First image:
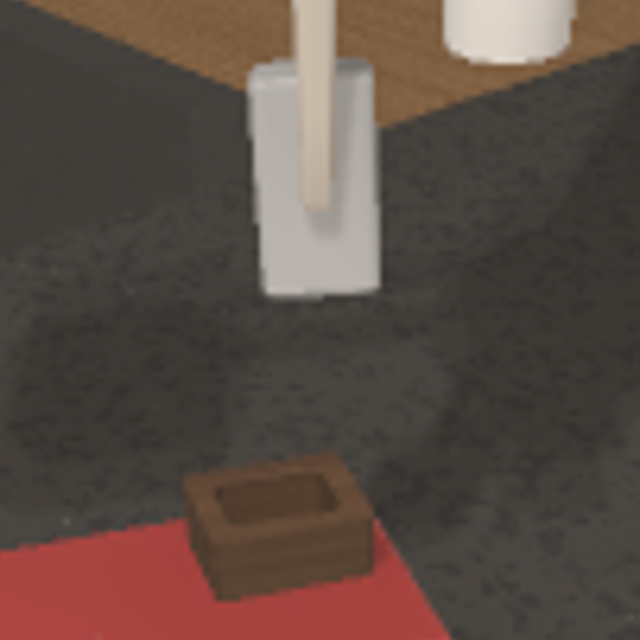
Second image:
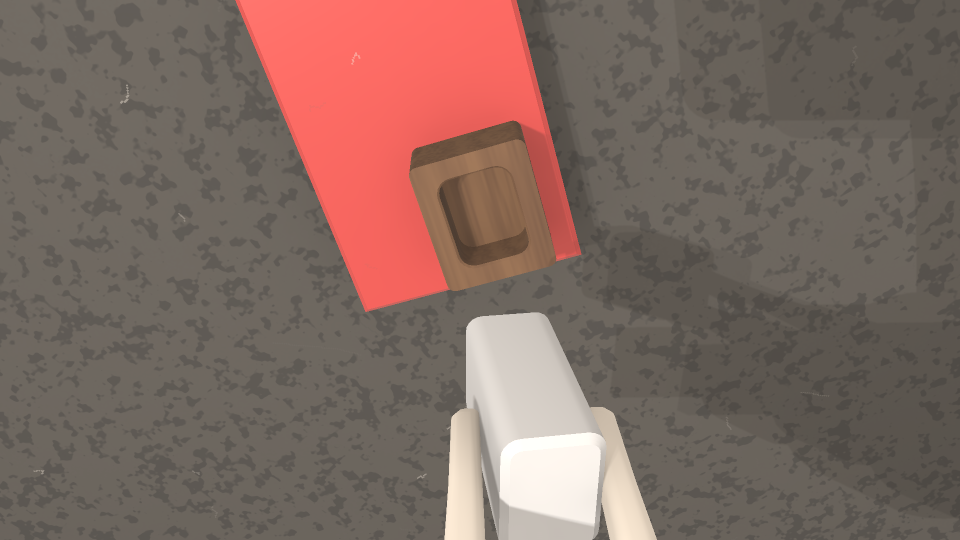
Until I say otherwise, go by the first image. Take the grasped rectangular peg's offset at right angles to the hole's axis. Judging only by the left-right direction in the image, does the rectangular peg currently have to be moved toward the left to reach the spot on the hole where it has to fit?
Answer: Yes
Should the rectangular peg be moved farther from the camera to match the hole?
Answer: No
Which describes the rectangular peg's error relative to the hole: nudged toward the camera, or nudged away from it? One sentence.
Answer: It's nudged away from the camera.
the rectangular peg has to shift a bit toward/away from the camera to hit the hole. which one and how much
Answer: toward, 2 mm
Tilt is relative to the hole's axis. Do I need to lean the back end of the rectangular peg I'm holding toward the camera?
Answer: Yes.
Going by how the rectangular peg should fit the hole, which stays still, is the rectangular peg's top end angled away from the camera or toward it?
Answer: The top end is angled 7 degrees away from the camera.
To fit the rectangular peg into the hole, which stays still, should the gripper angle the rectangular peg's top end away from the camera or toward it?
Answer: Angle the top end 7 degrees toward the camera.
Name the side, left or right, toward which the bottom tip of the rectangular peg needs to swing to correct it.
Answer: left
